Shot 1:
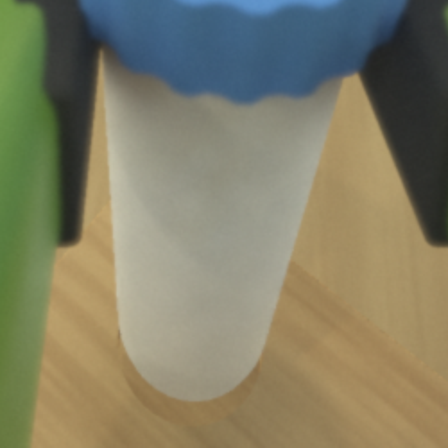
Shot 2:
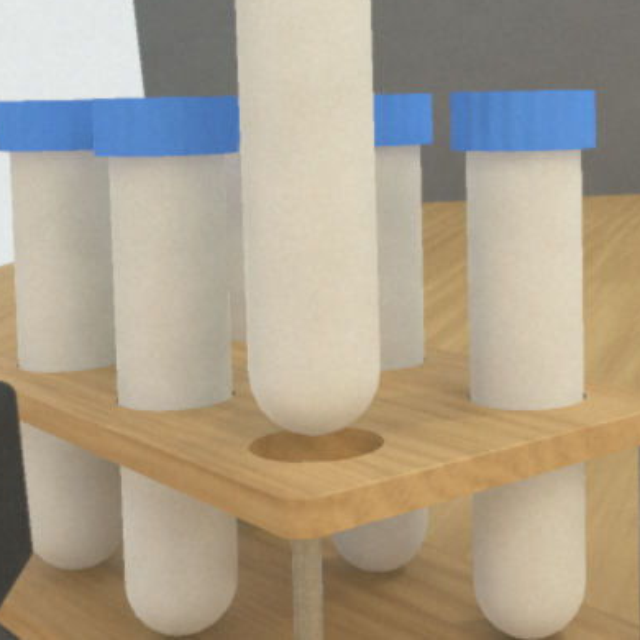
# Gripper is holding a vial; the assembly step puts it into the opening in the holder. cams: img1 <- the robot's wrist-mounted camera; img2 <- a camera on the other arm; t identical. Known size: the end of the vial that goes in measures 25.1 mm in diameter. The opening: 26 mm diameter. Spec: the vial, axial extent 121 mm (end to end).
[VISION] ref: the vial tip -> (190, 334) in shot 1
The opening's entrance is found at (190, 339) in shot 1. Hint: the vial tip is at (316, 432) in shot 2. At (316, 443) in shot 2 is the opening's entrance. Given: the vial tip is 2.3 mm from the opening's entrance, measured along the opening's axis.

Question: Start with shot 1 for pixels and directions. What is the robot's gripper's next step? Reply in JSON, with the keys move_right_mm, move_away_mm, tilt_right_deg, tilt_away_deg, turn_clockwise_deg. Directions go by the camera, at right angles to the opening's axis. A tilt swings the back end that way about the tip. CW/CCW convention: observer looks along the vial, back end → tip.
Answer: {"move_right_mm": 0.0, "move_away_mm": 0.0, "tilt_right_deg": 0, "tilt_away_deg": 0, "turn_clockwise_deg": 0}
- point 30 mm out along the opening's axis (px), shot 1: (196, 275)
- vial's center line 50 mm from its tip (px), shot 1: (203, 215)
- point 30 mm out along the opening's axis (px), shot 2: (312, 288)
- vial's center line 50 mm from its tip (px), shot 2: (308, 172)
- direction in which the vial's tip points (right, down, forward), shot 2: [0.02, 1.00, 0.07]
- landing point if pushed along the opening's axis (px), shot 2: (316, 443)
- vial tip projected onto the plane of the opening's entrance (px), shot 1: (190, 338)
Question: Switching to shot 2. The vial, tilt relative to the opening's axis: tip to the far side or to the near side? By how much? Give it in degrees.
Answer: 0°
